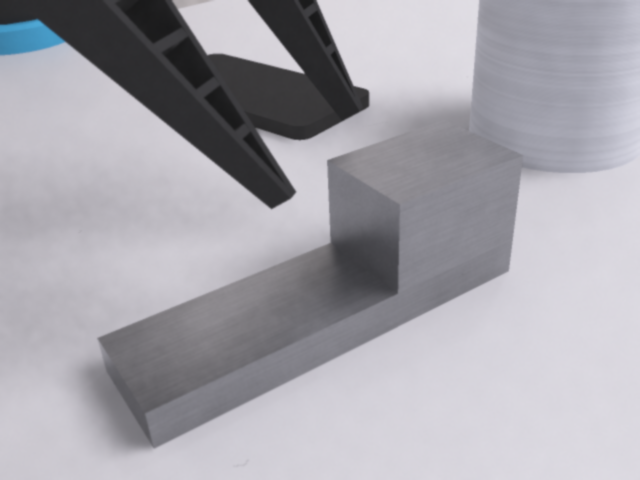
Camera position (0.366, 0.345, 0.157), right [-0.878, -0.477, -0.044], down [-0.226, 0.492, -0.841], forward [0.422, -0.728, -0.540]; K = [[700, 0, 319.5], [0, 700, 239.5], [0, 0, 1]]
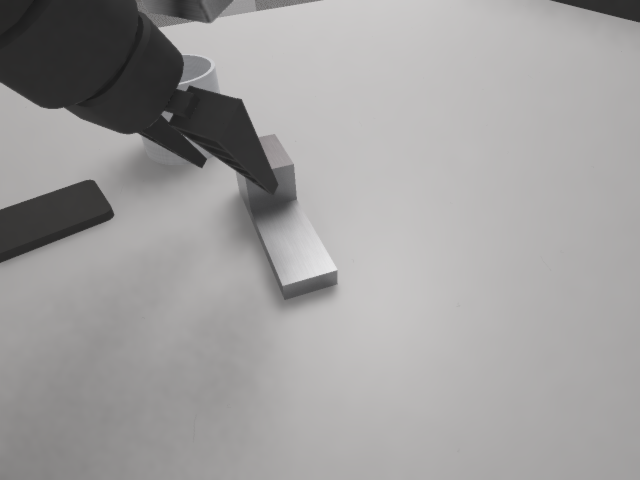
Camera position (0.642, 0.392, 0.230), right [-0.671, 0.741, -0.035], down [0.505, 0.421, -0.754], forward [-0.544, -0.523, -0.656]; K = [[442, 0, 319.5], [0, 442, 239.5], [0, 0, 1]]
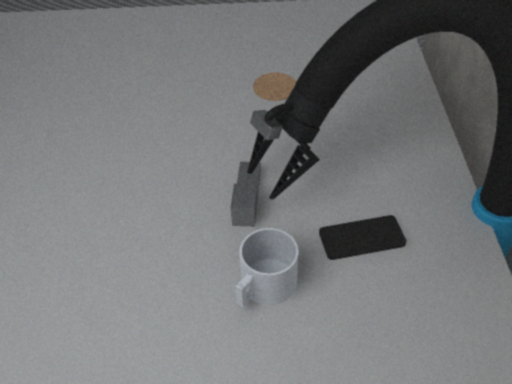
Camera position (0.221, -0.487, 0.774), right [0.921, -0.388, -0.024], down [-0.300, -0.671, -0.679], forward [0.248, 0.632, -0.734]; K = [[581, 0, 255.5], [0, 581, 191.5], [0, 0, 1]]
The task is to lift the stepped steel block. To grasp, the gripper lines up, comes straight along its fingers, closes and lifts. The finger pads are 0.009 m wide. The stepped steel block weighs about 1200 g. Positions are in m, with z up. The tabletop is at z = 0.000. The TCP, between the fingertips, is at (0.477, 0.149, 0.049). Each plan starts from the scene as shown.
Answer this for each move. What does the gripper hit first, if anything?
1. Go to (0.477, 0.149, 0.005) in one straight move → The stepped steel block
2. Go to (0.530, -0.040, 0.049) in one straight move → Nothing
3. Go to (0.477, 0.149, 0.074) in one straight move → Nothing
